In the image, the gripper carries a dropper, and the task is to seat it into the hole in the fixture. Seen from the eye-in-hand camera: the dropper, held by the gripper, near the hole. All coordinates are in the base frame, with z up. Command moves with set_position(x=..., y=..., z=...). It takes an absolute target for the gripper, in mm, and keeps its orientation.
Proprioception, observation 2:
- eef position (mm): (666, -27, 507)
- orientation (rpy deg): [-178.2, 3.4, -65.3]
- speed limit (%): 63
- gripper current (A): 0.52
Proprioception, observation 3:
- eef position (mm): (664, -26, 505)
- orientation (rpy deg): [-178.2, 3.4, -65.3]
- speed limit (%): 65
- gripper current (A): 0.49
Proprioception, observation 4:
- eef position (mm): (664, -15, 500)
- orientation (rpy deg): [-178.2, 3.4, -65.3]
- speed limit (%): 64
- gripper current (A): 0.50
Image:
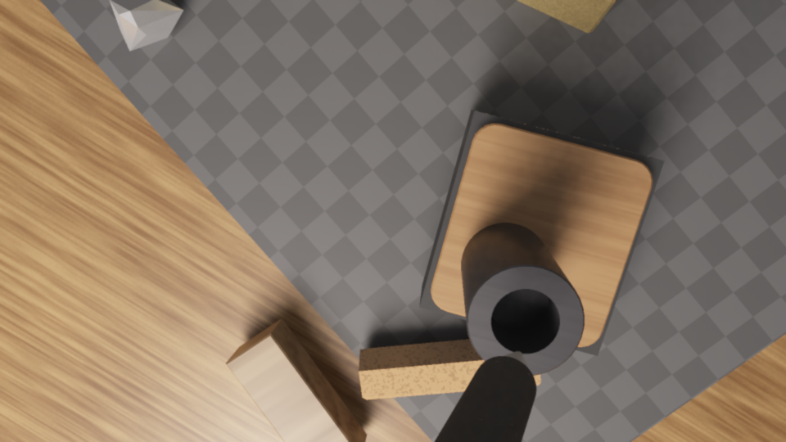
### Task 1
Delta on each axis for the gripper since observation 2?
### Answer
(-2, 12, -7)
